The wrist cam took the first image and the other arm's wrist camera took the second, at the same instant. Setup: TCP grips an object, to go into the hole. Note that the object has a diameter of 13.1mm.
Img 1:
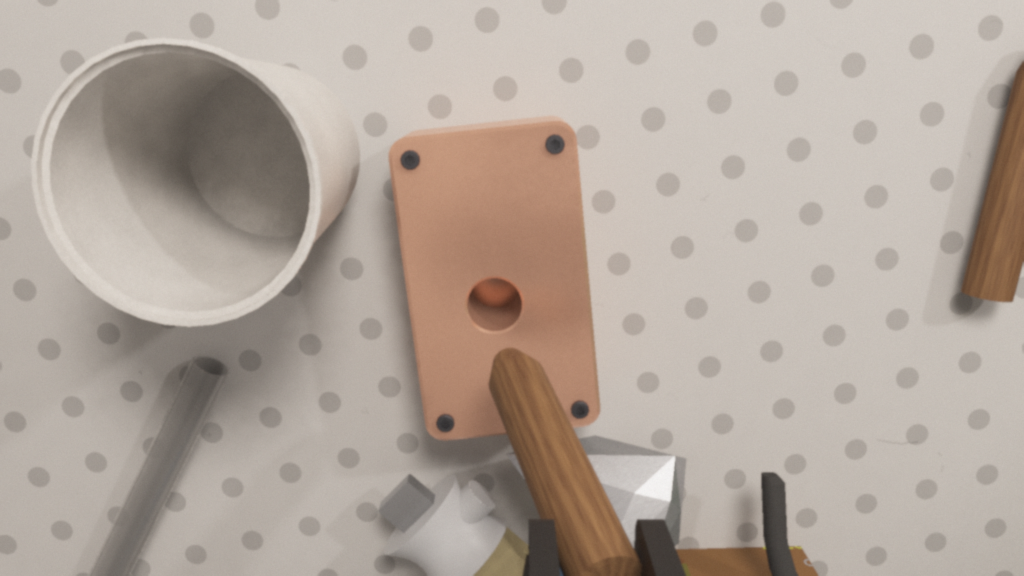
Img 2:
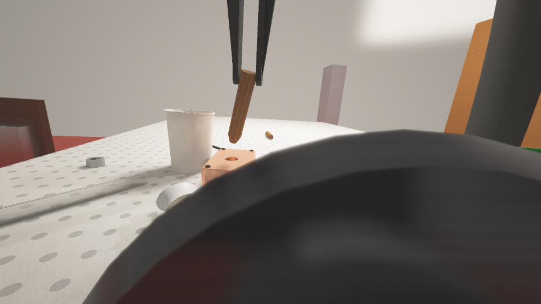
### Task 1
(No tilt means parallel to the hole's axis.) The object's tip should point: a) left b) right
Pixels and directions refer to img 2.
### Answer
b
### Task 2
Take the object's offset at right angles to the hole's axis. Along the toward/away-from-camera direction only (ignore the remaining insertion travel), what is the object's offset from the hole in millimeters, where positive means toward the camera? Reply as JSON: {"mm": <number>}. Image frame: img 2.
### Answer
{"mm": 8.5}
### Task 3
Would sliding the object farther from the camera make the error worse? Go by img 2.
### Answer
No
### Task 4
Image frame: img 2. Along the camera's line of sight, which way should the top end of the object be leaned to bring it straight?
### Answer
Away from the camera
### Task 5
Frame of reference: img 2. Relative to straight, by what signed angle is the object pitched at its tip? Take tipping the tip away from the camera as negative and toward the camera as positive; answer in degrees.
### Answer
-19°
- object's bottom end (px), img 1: (508, 360)
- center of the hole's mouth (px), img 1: (494, 305)
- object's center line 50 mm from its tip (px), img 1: (575, 510)
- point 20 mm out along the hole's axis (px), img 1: (492, 327)
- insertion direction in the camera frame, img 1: [0.00, -0.24, 0.97]
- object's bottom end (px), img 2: (233, 141)
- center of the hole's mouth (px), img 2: (231, 158)
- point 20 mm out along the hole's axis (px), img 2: (231, 140)
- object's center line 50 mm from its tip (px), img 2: (244, 93)
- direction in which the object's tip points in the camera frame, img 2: [-0.30, 0.81, 0.50]
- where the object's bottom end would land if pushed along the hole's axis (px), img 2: (232, 161)
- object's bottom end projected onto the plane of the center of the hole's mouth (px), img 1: (508, 335)
